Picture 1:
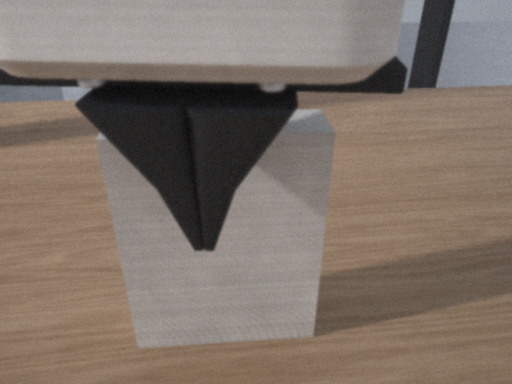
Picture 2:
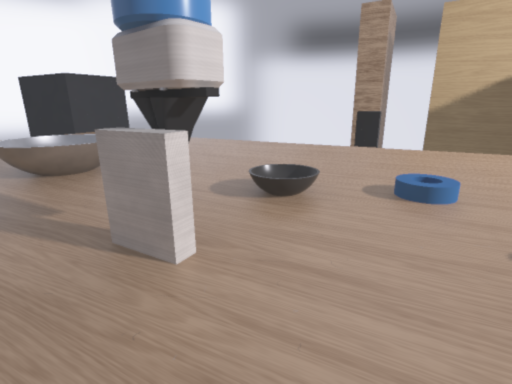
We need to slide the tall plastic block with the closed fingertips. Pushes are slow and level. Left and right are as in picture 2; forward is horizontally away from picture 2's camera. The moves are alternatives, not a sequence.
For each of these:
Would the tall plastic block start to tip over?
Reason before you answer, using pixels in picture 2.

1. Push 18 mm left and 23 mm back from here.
Center of mass: [146, 192]
Path: [175, 156] to [141, 162]
The push is 67 mm up, and the edge of the base is 10 mm past the center of mass.
Tipping takes table friction over about 0.1, and most tables have more.
Answer: Yes

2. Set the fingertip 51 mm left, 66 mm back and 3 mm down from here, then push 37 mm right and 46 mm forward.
Center of mass: [146, 192]
Path: [58, 182] to [149, 165]
The push is 63 mm up, and the edge of the base is 11 mm past the center of mass.
Tipping takes table friction over about 0.2, and most tables have more.
Answer: Yes
